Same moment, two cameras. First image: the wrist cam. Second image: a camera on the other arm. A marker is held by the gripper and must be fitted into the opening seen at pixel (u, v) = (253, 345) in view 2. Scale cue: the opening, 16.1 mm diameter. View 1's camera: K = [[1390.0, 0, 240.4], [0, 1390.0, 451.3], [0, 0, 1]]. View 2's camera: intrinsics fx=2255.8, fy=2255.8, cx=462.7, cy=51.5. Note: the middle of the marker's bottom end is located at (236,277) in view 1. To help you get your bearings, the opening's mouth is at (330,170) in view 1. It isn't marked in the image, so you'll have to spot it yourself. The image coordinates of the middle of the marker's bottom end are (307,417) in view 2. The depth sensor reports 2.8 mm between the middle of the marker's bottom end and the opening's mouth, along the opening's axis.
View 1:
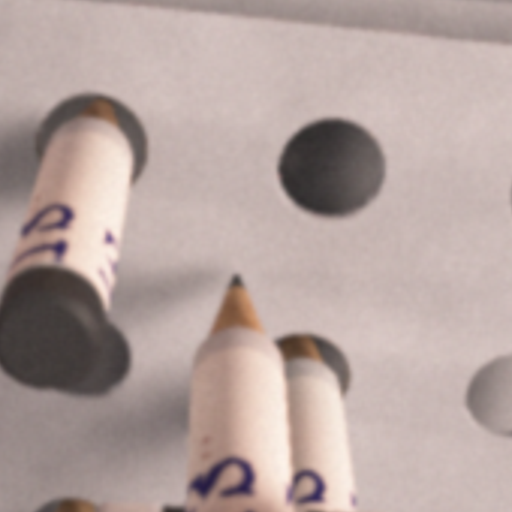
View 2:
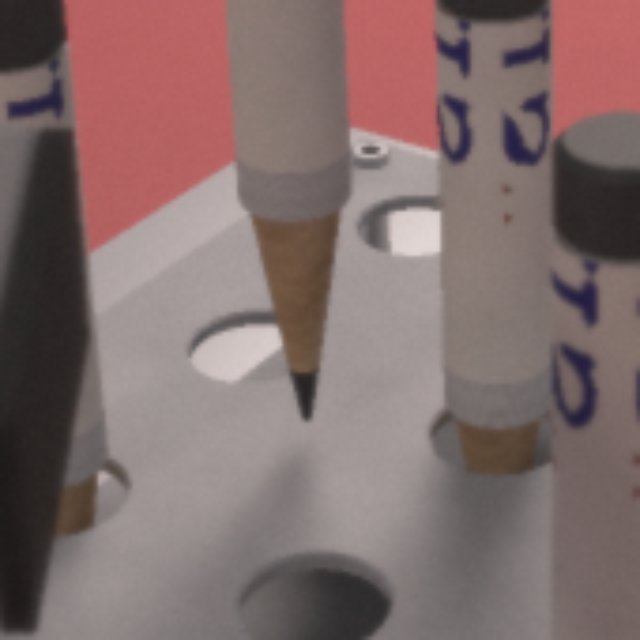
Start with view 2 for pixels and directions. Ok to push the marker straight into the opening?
Not yet. Shift the marker 5.9 mm left and 21.0 mm to the far side. Then slide it straight in.
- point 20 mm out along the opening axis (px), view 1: (338,222)
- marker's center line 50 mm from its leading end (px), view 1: (238,445)
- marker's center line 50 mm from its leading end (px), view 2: (286,26)
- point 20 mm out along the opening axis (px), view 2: (244,205)
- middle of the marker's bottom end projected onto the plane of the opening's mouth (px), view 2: (308,437)
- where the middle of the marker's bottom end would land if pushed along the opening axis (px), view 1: (236,269)
